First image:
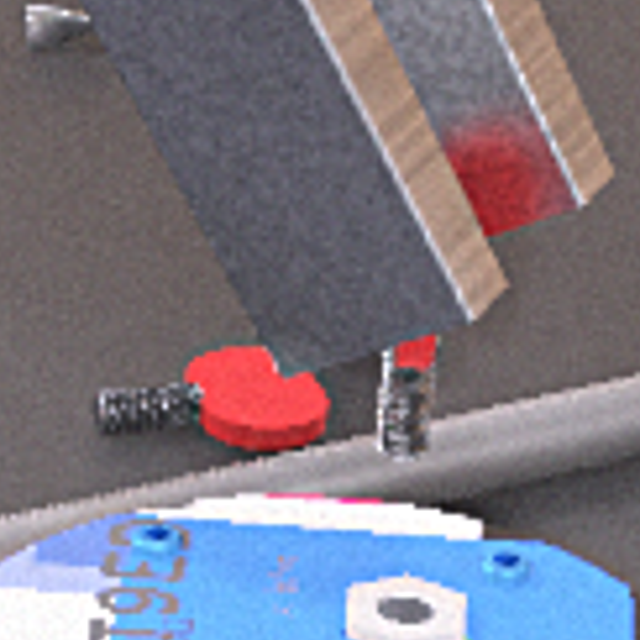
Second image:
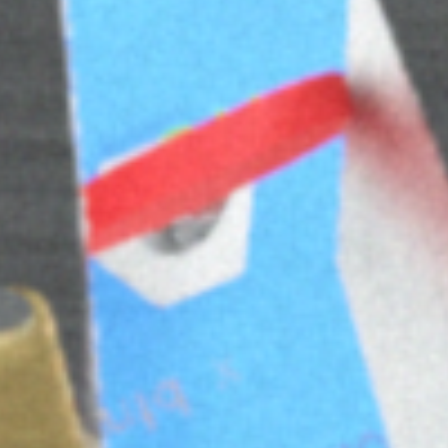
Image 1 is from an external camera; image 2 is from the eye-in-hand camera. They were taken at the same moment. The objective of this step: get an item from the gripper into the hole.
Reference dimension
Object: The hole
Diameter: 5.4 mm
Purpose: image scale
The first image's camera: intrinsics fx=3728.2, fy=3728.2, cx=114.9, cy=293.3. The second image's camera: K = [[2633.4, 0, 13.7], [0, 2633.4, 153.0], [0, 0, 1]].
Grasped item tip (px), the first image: [401, 446]
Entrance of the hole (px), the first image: [406, 608]
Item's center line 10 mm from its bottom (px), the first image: [410, 354]
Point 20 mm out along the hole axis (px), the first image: [419, 422]
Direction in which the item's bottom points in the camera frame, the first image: [-0.04, 0.87, 0.49]
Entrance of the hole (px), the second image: [171, 218]
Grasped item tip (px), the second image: [183, 212]
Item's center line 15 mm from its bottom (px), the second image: [200, 174]
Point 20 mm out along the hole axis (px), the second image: [174, 186]
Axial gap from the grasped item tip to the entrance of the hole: 17.4 mm
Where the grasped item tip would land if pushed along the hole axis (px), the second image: [179, 237]
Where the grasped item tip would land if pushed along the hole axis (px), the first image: [390, 606]
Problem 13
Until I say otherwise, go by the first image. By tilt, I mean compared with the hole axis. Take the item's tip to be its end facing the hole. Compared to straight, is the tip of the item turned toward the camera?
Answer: No
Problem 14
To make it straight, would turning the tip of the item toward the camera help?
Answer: Yes
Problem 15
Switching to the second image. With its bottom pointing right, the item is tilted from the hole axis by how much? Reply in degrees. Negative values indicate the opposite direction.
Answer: -3
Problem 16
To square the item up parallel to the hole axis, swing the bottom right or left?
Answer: Right
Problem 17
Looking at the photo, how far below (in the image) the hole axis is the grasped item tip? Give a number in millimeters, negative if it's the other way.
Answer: +1.4
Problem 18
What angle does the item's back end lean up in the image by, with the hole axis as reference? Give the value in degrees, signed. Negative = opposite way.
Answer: +3
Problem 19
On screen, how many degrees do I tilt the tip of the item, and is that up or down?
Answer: 3°, up
